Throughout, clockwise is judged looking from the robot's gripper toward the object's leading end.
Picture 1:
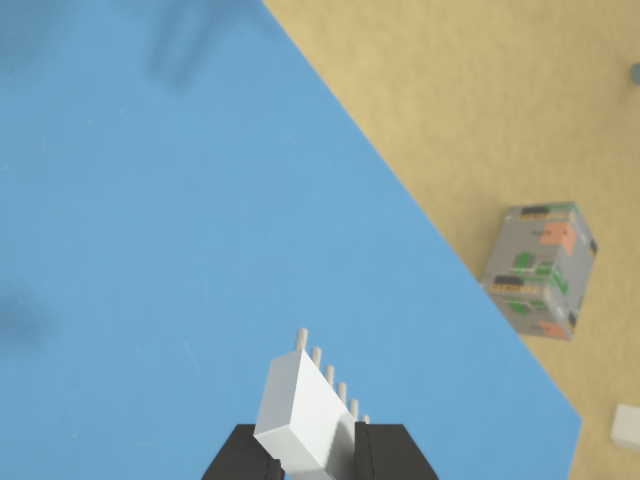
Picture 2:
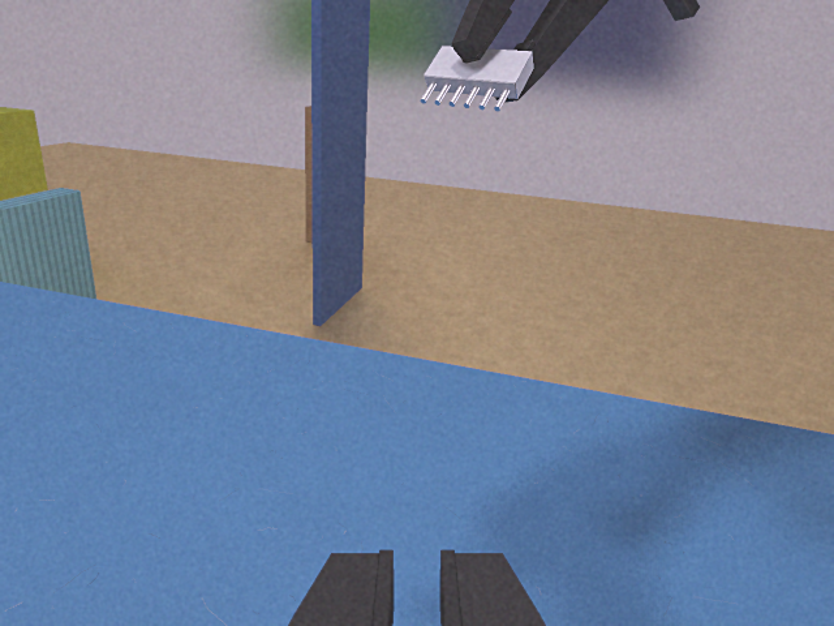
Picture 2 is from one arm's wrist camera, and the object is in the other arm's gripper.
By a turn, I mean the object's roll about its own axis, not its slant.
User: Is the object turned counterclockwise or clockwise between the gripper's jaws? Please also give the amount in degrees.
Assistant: 29° counterclockwise
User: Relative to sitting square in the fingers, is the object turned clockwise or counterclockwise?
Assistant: counterclockwise
